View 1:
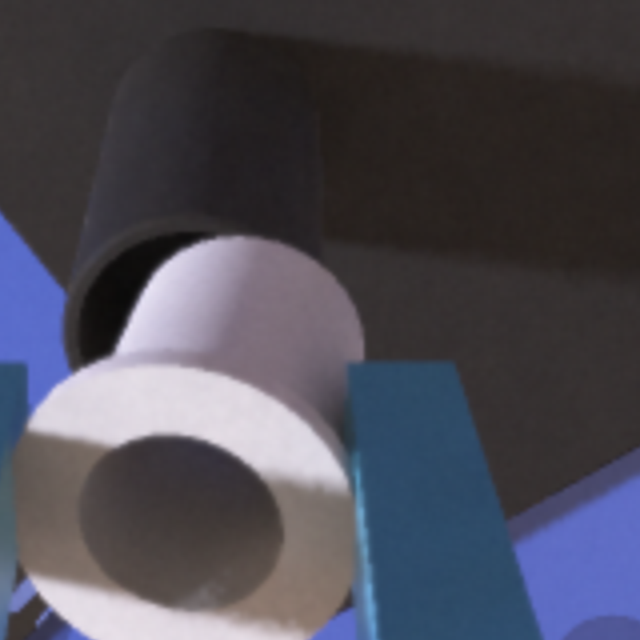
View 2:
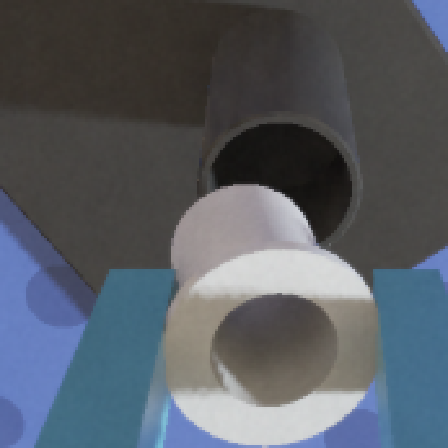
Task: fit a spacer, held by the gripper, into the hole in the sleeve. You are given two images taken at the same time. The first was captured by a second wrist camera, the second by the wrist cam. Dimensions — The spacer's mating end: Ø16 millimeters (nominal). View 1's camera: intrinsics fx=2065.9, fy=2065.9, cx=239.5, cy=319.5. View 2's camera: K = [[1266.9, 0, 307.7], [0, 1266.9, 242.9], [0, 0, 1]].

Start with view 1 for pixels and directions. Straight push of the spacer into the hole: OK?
No. Tilt the spacer's rear end 9° right and 2° towards the camera, pivoting on its leading end. Move the spacer 4 mm left and 4 mm away from the camera. Then push it straight in.
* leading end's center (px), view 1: (249, 341)
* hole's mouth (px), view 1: (192, 337)
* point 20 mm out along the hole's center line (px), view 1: (177, 476)
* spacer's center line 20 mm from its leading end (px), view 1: (190, 495)
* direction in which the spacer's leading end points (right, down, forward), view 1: [0.18, -0.46, 0.87]
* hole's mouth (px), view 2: (279, 190)
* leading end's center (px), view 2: (242, 250)
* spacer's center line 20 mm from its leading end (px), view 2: (269, 335)
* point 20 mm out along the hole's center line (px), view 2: (281, 269)
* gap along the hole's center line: 8 mm
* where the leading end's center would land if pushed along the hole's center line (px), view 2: (243, 220)
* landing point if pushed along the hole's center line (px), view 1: (251, 291)
